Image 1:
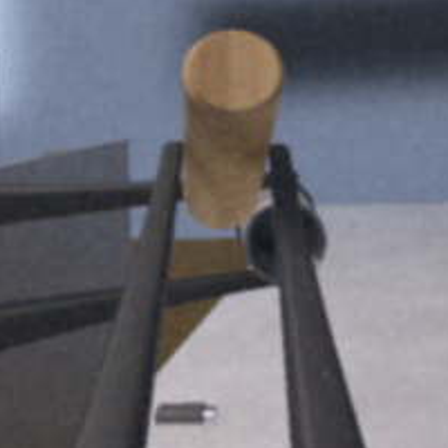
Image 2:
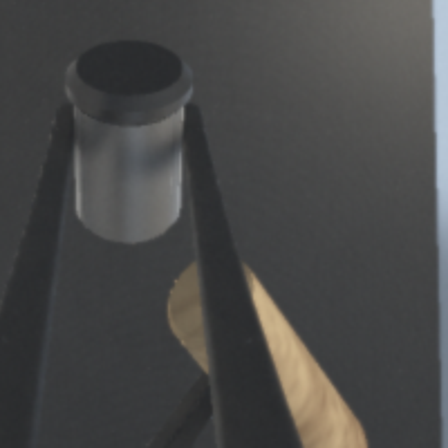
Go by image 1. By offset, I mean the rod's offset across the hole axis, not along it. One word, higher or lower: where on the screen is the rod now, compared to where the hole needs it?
higher
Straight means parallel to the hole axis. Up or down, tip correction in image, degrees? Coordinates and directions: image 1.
Up 31°
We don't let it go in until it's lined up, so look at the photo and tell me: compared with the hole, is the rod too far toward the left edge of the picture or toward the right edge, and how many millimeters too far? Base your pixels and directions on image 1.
Toward the left edge, 15 mm
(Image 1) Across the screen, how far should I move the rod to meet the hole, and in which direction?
15 mm to the right
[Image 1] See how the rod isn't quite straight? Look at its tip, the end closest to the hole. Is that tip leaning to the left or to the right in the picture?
Left
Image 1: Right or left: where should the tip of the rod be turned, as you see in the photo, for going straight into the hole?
right
